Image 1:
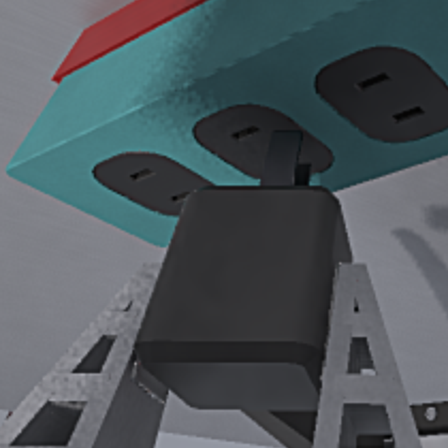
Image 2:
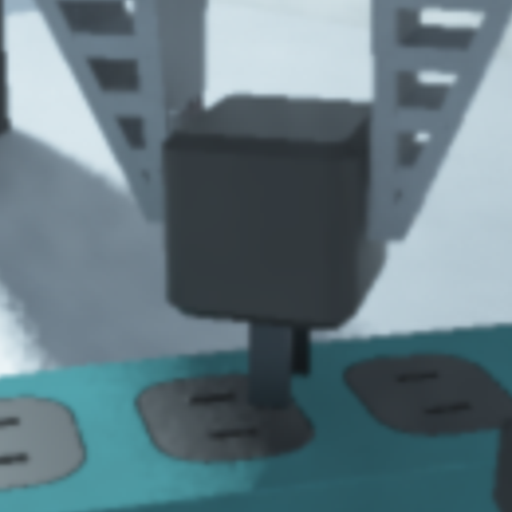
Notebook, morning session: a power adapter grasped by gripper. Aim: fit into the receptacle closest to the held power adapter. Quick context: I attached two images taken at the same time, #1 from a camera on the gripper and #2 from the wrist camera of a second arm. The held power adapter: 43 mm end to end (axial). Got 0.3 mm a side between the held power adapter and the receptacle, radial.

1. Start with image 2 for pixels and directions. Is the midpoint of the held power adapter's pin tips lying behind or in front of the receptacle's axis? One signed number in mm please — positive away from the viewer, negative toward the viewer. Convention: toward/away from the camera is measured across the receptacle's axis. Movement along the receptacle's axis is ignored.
2.3

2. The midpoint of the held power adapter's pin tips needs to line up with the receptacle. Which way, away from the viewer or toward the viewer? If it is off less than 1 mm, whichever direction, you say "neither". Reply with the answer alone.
toward

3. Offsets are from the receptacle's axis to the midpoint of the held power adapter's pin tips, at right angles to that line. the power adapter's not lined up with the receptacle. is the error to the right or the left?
to the right

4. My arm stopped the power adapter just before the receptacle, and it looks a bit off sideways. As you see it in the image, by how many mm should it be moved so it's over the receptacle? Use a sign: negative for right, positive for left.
+8.9 mm

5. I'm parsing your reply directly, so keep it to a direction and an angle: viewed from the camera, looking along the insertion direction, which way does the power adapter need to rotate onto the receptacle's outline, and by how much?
counterclockwise 31°

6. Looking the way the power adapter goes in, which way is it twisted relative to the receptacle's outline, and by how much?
Clockwise, 31°
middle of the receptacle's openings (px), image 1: (265, 147)
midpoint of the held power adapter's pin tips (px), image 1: (293, 148)
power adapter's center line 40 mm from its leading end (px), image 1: (246, 364)
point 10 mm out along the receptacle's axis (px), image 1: (254, 188)
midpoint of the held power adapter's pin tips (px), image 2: (280, 390)
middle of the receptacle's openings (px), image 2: (222, 415)
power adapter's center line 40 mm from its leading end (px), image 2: (281, 137)
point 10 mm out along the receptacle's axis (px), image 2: (222, 355)
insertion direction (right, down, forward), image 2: [0.03, 0.88, 0.47]
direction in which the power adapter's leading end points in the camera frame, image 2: [0.03, 0.88, 0.47]
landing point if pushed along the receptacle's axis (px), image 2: (280, 408)
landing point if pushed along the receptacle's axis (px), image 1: (296, 135)

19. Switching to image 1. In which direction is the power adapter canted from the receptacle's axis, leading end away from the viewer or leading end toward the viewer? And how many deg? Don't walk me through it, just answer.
0 degrees
